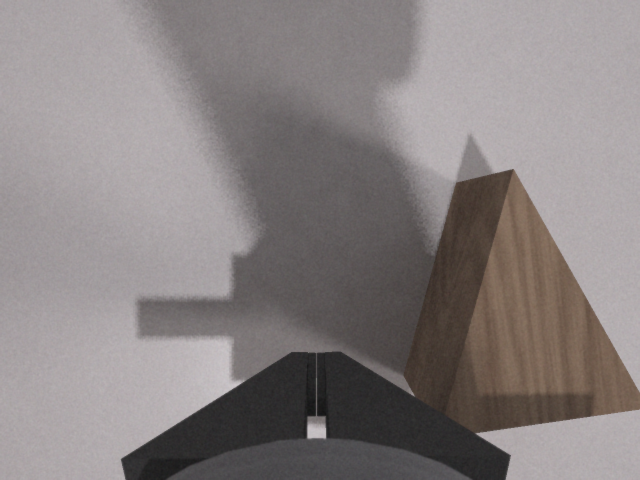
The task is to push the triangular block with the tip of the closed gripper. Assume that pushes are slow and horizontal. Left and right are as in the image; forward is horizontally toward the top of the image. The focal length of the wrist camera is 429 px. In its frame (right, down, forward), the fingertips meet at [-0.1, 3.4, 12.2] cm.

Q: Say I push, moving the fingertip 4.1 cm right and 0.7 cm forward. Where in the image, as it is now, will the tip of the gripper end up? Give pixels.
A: [459, 336]

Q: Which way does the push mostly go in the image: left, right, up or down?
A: right

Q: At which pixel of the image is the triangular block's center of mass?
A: [497, 319]

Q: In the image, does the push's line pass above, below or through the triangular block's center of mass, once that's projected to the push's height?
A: Below it

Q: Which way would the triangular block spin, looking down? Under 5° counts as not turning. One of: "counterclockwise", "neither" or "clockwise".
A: counterclockwise
